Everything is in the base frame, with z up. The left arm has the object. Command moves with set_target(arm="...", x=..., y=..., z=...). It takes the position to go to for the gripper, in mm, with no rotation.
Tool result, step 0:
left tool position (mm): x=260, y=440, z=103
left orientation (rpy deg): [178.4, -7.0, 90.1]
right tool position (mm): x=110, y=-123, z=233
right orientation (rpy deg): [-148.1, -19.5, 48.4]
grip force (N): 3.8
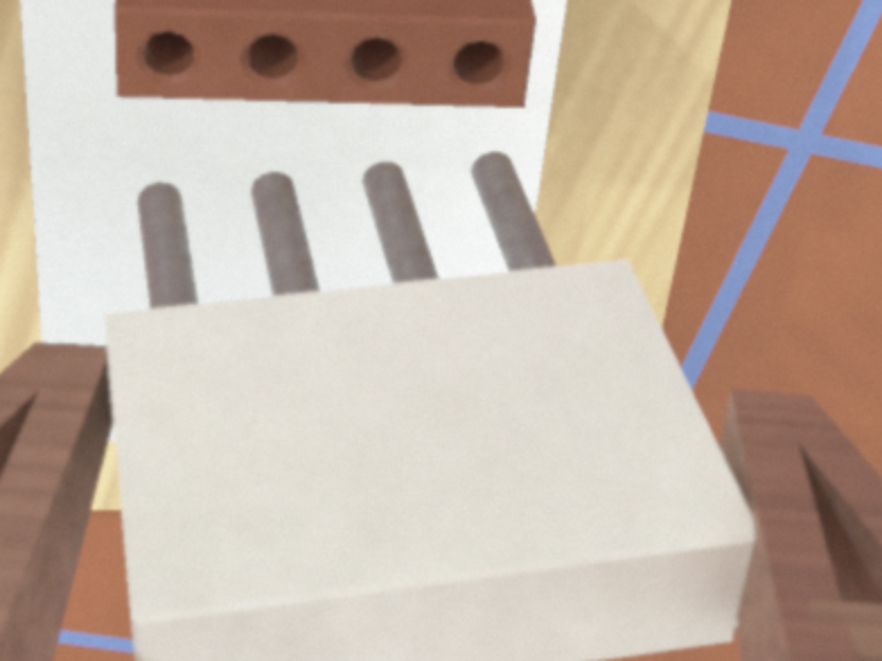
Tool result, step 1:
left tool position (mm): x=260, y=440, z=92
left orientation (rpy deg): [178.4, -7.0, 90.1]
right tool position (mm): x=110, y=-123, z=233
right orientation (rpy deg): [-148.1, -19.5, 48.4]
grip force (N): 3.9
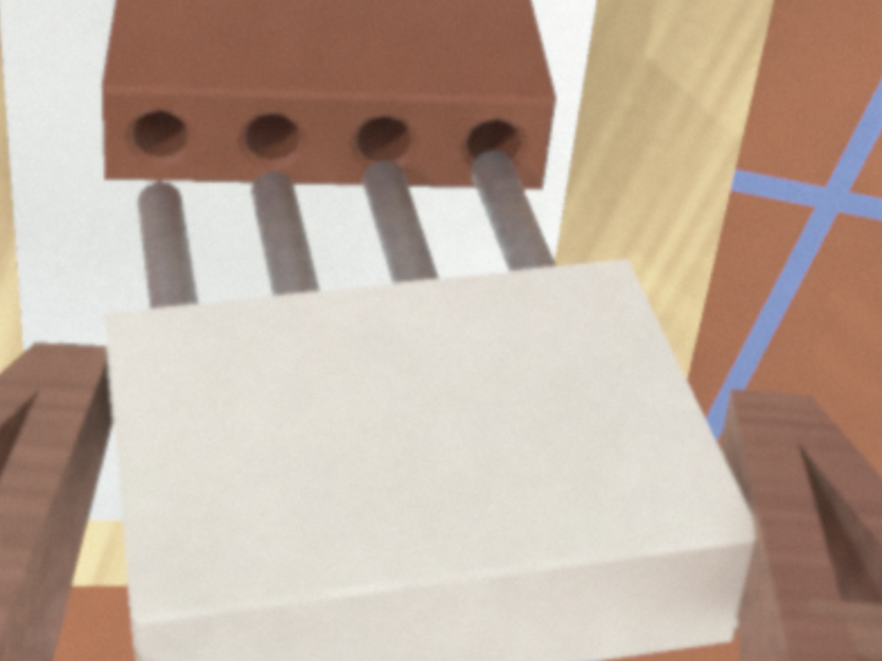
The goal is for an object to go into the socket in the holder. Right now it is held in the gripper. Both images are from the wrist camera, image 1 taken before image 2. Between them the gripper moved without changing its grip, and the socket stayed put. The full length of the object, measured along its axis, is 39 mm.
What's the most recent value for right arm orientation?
[-148.1, -19.5, 48.4]

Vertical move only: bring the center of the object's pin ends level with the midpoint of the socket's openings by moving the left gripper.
set_target(arm="left", x=260, y=440, z=90)
